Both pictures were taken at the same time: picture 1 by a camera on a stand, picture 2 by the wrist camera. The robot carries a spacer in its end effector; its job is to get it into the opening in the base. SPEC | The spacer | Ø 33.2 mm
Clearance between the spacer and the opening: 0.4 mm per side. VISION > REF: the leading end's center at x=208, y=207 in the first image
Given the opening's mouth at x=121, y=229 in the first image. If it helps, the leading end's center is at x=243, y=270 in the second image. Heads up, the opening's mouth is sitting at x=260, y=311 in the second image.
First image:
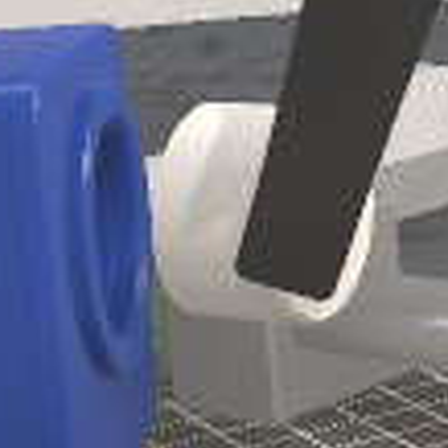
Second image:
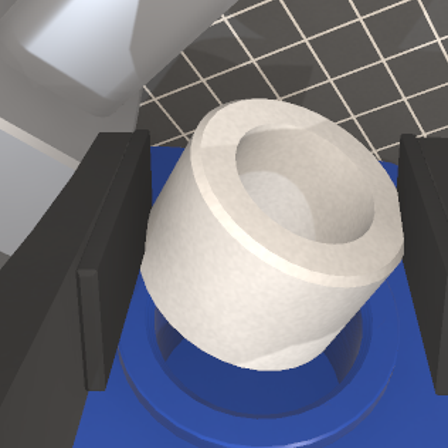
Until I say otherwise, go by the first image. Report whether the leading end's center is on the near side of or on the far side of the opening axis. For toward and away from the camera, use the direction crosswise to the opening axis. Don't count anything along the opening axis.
far side
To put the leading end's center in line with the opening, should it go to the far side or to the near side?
near side
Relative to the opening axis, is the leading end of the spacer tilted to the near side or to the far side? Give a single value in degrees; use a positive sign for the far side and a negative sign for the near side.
19.7
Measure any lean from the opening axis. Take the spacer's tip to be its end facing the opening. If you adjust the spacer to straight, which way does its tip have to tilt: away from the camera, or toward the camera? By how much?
Toward the camera, 19.7 degrees
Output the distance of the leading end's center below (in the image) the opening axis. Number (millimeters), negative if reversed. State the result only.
-2.5
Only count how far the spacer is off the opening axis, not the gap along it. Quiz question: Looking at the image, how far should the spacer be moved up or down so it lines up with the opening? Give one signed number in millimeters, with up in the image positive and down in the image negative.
-2.5 mm
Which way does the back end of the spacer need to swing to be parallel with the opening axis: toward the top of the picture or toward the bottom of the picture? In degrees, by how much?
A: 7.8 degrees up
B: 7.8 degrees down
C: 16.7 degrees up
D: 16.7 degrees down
A
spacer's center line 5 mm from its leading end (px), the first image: x=236, y=210
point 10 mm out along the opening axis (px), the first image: x=185, y=225
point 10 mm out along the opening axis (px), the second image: x=264, y=274
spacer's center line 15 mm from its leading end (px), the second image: x=287, y=207
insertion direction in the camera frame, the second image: [-0.10, 0.73, 0.68]
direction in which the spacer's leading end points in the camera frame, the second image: [-0.45, 0.69, 0.57]
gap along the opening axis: 13.1 mm
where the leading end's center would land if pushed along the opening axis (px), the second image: x=238, y=319
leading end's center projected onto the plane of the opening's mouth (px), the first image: x=125, y=213
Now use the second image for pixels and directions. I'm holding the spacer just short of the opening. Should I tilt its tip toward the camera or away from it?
Away from the camera.
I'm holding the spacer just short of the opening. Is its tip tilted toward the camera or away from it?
Toward the camera.
